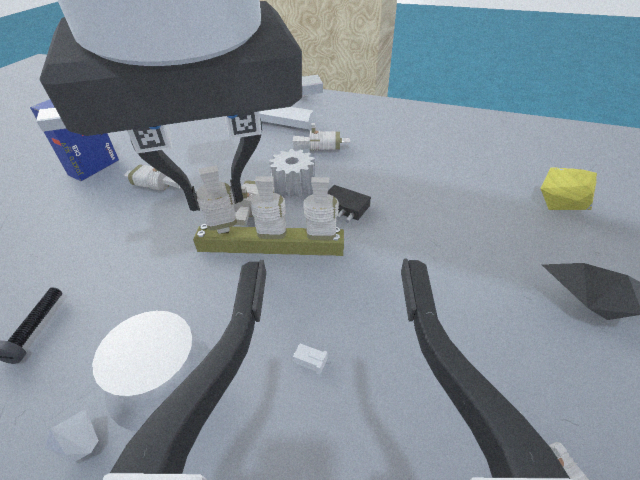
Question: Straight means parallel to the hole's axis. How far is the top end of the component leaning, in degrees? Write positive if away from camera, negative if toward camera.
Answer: -7.0°
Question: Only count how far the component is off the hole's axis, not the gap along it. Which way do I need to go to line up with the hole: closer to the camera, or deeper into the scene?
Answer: Deeper into the scene.
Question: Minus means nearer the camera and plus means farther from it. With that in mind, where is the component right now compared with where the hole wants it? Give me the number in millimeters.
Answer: -2 mm
